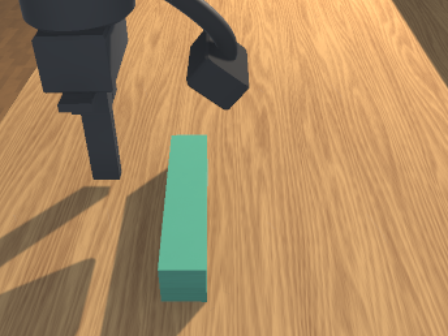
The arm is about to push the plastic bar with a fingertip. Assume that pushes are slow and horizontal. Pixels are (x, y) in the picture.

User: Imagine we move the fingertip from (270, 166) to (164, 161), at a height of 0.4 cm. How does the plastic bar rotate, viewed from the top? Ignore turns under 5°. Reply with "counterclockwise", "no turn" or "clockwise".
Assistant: counterclockwise
